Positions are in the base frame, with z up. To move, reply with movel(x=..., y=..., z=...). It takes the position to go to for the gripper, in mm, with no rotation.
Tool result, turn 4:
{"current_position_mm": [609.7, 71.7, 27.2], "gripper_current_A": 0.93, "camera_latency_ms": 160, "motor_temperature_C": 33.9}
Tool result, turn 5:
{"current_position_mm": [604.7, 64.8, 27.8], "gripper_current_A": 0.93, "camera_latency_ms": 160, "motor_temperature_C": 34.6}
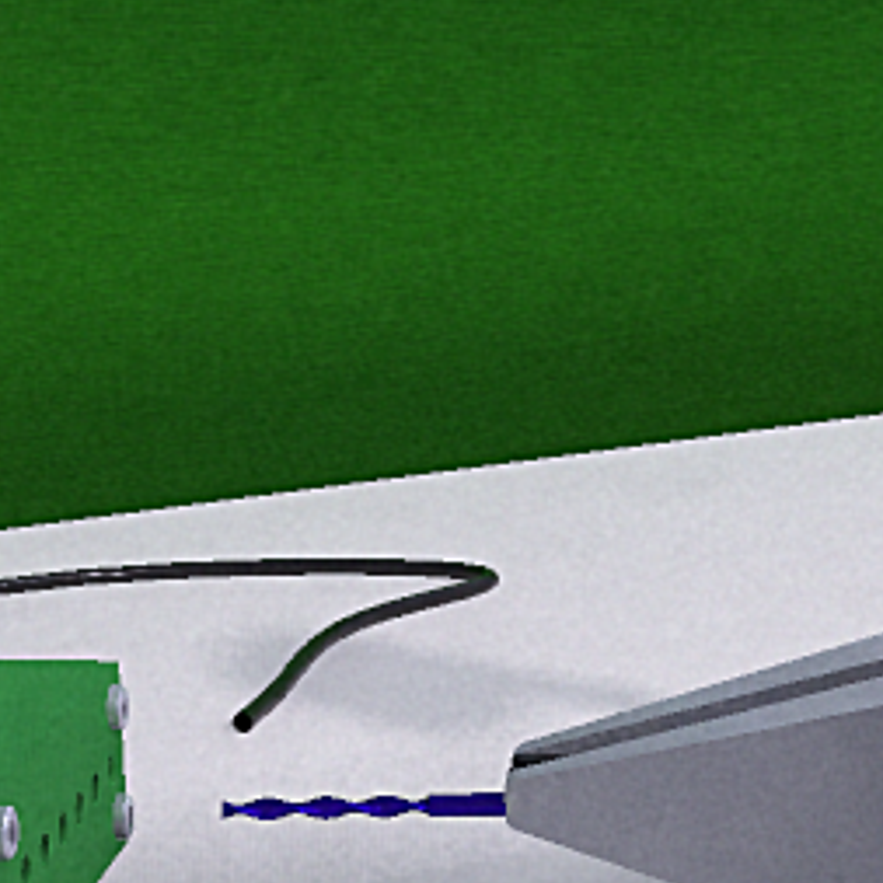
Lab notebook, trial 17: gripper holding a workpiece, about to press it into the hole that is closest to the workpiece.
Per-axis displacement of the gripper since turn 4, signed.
[-5.0, -6.9, 0.6]
